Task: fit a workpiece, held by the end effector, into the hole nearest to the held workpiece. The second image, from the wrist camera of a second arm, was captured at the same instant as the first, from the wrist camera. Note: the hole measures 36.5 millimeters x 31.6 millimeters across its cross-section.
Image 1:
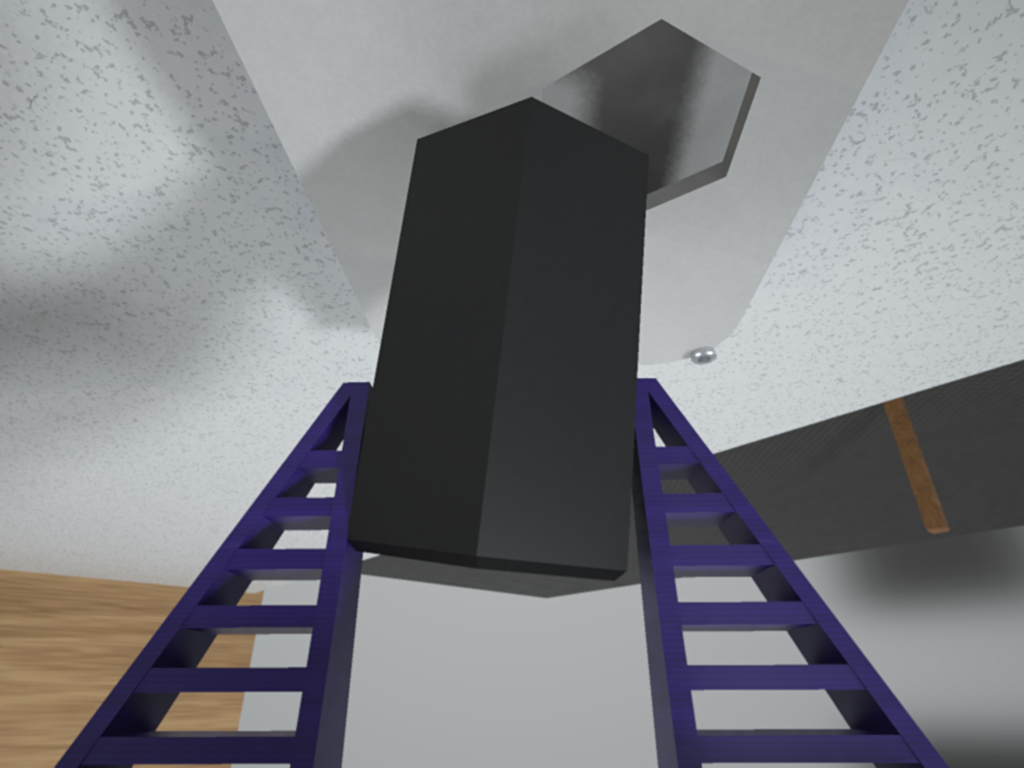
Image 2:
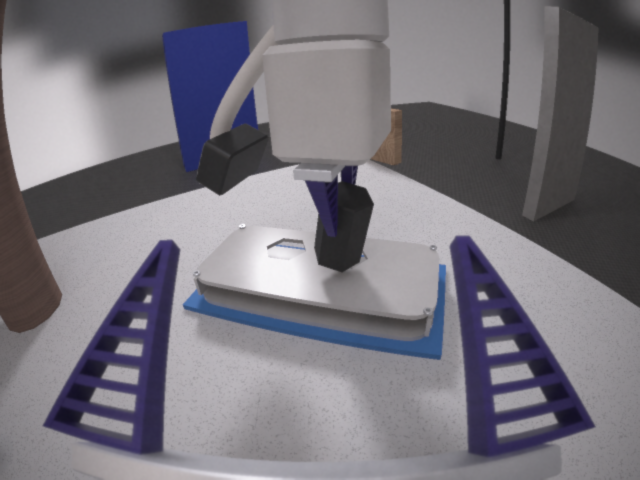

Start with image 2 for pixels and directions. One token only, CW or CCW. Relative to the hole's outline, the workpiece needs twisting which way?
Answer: CCW

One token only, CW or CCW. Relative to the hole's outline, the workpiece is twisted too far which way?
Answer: CW

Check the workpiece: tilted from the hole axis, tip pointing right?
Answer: No

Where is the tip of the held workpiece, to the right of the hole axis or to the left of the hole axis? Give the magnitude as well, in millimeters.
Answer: 7 mm left

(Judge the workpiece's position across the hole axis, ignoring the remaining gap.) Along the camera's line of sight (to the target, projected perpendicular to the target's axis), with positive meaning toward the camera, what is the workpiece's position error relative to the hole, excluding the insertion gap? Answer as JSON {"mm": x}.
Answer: {"mm": 16}

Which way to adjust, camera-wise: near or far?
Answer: Far.

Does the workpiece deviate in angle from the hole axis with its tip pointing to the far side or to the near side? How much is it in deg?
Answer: 10° to the far side
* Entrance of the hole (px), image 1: (641, 136)
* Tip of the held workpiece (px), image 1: (532, 180)
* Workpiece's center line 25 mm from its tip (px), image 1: (514, 338)
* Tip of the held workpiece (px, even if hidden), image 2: (336, 256)
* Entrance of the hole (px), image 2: (345, 256)
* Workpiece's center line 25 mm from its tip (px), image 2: (341, 230)
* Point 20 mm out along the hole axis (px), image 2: (345, 234)
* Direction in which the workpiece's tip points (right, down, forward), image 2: [-0.10, 0.75, 0.66]
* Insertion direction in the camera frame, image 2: [0.06, 0.86, 0.51]
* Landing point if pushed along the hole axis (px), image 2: (337, 268)
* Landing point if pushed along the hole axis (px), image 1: (531, 129)

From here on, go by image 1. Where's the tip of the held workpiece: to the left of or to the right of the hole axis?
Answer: Left

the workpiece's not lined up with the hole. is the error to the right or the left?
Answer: to the left
